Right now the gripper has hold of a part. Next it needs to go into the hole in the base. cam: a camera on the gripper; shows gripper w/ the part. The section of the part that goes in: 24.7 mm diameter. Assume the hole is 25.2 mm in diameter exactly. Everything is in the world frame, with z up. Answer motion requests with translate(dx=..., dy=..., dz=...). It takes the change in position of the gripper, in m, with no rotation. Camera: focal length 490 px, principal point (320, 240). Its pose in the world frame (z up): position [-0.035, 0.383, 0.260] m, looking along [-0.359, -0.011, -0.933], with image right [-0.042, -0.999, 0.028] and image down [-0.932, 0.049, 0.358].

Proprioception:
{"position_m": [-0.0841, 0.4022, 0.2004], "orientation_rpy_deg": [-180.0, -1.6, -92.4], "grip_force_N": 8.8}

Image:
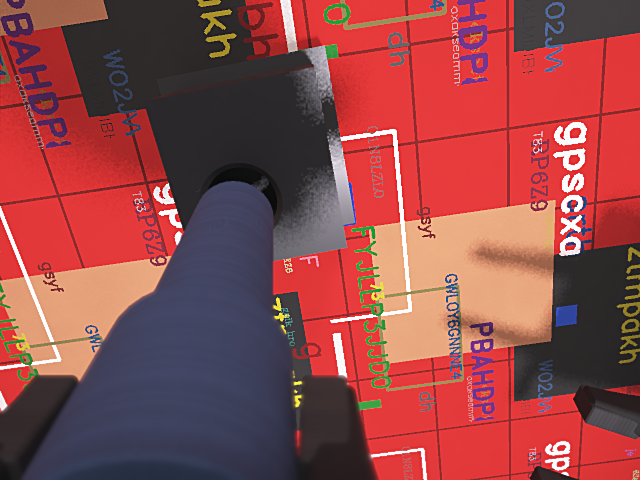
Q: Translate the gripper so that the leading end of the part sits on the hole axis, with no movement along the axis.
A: translate(dx=0.0000, dy=0.0000, dz=0.0000)
